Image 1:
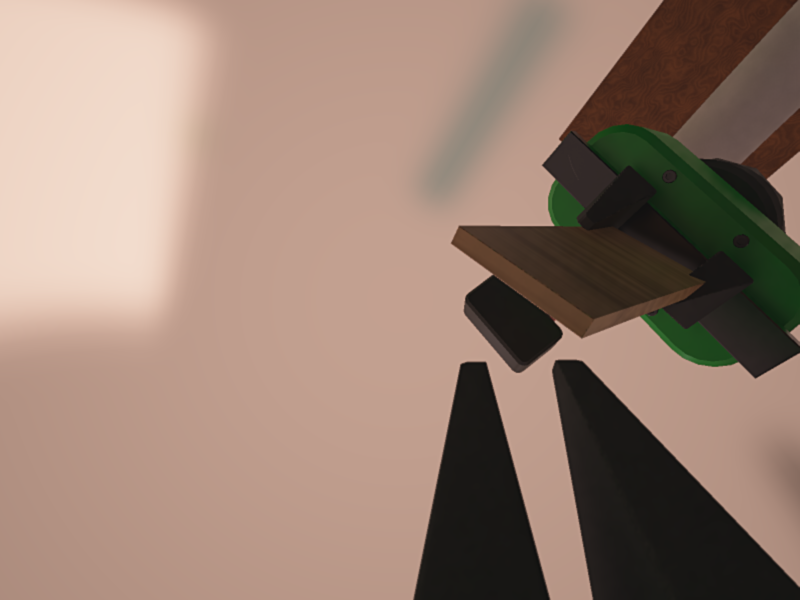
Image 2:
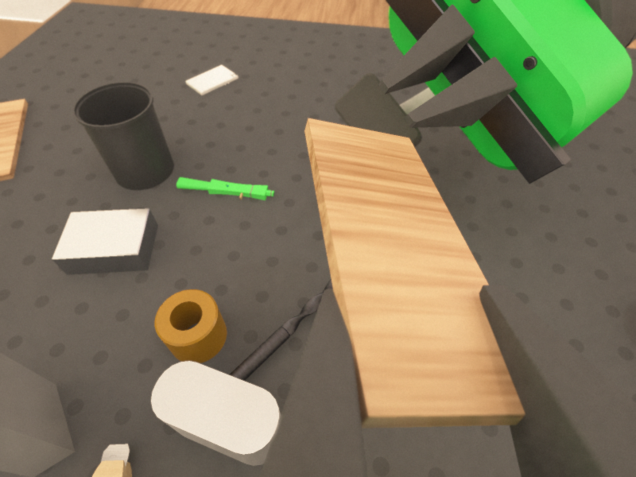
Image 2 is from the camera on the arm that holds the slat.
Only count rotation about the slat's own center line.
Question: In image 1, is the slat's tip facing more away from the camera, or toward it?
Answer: toward

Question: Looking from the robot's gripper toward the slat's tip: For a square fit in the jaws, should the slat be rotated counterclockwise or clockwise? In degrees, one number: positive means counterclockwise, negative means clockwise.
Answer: 16.0
